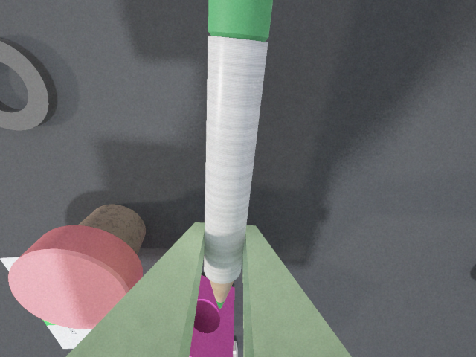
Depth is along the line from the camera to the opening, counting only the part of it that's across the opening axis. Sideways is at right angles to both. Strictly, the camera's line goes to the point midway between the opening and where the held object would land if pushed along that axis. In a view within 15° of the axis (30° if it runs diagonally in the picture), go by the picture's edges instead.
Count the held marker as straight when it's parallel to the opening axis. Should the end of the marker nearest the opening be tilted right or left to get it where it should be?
left
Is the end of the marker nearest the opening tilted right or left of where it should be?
right
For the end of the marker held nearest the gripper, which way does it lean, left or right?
left
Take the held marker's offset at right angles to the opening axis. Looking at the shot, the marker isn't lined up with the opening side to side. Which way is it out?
Right
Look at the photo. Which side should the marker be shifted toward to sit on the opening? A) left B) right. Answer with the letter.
A
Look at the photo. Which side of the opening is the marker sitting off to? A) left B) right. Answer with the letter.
B
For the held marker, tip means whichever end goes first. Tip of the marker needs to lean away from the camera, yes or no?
No
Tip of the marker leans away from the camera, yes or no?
Yes
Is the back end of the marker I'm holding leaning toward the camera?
Yes.
